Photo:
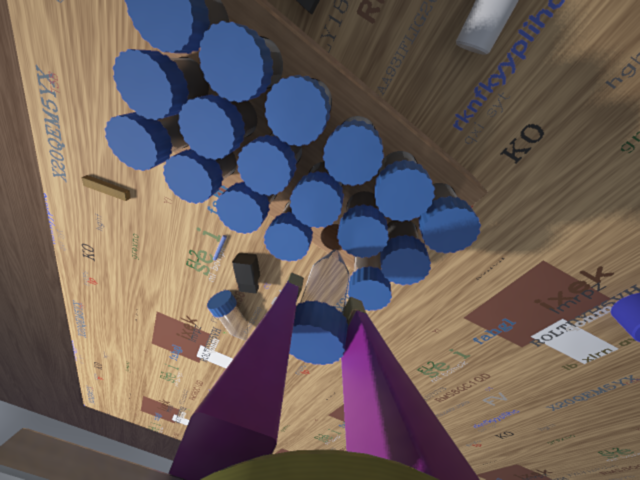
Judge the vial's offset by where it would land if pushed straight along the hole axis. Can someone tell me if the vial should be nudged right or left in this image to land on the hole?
It should be nudged left.
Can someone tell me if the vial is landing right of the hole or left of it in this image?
It's landing right of it.
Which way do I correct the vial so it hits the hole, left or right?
left
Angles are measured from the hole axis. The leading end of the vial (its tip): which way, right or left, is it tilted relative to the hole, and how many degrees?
Right, 2°
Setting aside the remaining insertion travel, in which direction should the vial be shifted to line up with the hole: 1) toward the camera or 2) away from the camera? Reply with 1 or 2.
2
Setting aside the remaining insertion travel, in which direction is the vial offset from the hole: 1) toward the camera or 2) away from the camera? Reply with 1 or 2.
1
